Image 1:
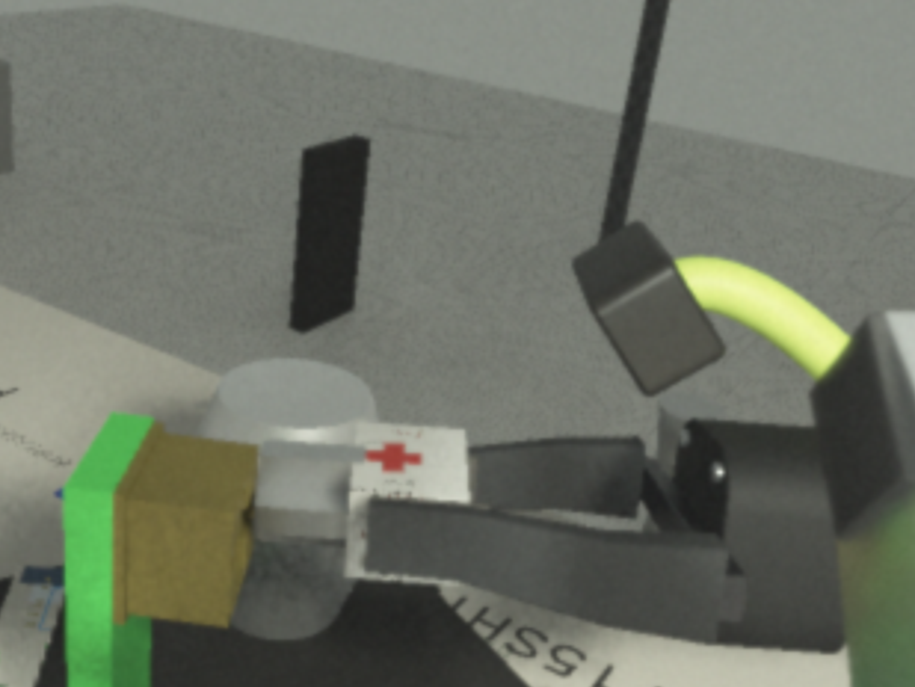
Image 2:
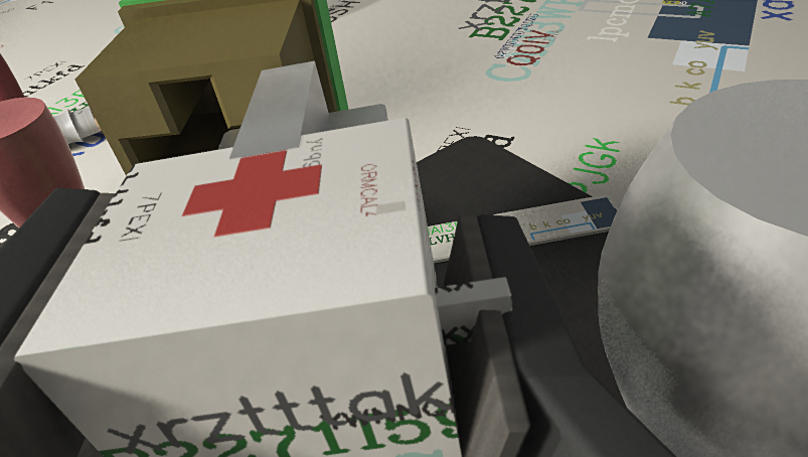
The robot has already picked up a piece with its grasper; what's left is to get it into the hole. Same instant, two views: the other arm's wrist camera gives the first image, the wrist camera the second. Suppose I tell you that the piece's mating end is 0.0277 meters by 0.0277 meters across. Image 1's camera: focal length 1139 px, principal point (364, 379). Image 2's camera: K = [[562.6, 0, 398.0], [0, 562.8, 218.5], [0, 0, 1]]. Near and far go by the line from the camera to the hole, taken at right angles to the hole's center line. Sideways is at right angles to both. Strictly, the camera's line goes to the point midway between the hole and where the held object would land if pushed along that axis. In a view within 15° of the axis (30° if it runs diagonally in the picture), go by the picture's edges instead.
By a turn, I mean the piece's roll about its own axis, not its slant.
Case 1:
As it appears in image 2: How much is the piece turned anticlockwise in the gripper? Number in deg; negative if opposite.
16
